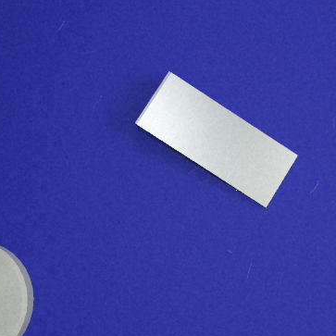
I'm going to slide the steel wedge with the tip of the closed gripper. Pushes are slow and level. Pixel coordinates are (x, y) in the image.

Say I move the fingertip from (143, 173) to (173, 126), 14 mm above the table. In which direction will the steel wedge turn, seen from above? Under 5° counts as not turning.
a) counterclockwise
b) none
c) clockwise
c
